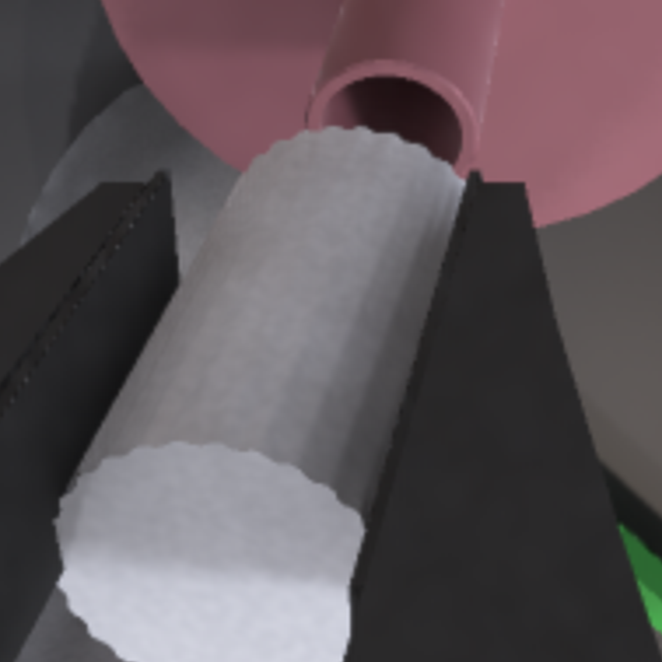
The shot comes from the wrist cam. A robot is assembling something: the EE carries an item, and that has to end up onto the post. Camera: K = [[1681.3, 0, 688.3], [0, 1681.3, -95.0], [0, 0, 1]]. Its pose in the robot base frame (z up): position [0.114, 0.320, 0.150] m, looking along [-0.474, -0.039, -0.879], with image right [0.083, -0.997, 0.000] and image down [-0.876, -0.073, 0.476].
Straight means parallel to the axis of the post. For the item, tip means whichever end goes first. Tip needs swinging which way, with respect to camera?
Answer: Toward the camera.

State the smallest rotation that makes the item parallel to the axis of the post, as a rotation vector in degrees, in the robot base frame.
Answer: [5, -3, 0]

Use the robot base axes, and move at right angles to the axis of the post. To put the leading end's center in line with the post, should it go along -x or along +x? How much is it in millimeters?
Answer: 0.0 mm

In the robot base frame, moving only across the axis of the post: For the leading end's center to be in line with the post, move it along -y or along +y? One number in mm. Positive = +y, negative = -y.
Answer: -0.1

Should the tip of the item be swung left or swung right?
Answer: It should be swung left.

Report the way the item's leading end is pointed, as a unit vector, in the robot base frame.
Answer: [-0.05, -0.08, -1.00]

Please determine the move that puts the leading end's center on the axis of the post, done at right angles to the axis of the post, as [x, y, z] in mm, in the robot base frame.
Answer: [0.0, -0.1, 0.0]

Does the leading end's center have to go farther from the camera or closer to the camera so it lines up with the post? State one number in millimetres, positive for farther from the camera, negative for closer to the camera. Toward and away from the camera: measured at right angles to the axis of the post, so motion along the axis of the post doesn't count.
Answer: 0.0

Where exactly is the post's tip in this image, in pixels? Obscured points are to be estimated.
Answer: (391, 134)

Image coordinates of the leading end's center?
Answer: (361, 240)

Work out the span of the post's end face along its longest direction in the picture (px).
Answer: 176

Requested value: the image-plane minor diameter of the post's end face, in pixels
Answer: 140

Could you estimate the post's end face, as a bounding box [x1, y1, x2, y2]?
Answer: [303, 62, 478, 203]

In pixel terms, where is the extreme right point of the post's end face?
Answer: (476, 154)

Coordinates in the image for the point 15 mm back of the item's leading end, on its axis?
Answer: (286, 418)

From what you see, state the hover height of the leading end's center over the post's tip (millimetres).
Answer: 10.5

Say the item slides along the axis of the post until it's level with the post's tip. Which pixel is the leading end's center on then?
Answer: (388, 134)
